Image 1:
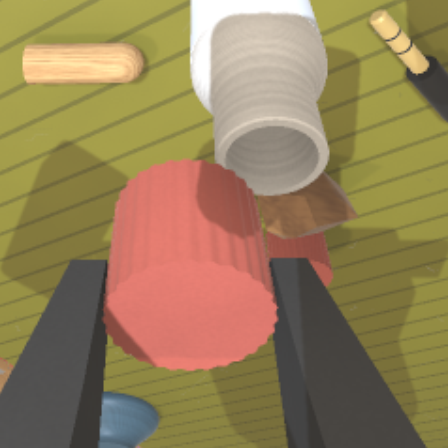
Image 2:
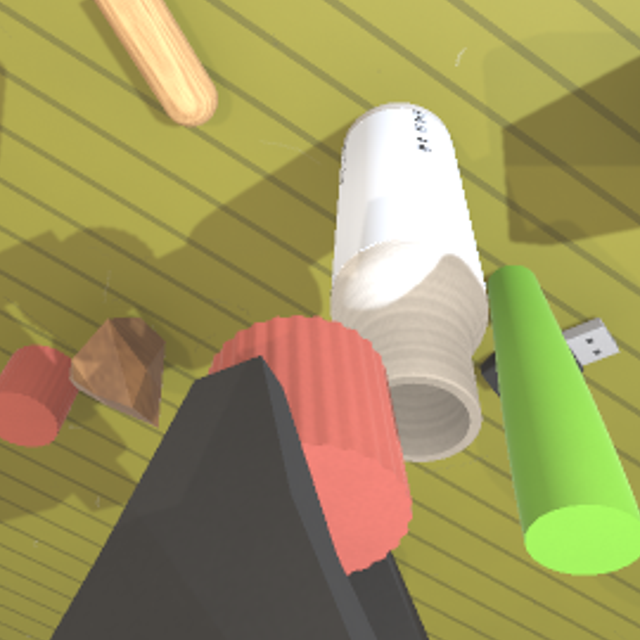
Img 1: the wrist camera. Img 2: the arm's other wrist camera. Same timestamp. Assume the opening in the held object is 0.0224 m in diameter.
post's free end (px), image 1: (271, 159)
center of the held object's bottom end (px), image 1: (186, 214)
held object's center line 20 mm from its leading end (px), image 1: (189, 305)
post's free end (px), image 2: (415, 421)
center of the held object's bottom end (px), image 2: (296, 384)
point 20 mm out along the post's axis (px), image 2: (424, 539)
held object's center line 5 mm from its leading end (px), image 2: (297, 409)
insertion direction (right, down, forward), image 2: [0.13, -0.51, 0.85]
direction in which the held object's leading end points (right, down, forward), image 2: [0.00, -0.50, 0.87]
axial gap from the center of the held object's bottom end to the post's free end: 2 mm
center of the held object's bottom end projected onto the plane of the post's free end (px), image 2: (298, 375)
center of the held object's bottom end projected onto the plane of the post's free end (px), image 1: (186, 206)
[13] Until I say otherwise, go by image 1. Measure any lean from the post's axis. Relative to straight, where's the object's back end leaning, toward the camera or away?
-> It's leaning toward the camera.
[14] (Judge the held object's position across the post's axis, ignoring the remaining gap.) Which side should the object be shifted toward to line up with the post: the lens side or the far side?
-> the lens side
